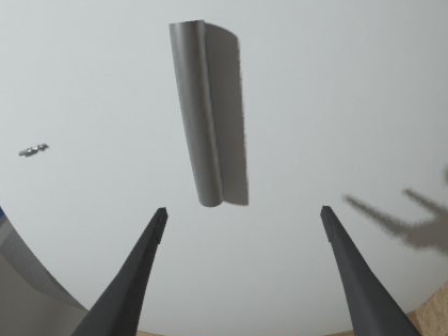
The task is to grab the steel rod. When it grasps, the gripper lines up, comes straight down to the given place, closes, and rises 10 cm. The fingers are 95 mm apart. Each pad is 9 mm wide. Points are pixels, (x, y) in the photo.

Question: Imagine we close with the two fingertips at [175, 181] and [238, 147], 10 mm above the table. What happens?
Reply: It swings in the fingers, since they grip too far from its center of mass.
